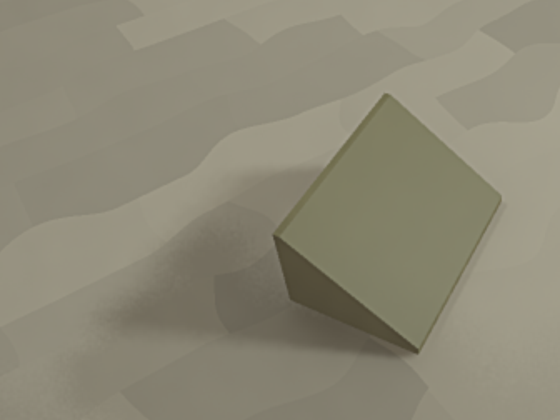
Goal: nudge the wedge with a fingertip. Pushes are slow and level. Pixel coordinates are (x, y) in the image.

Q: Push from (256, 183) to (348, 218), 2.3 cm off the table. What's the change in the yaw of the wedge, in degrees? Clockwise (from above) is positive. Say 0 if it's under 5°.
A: -37
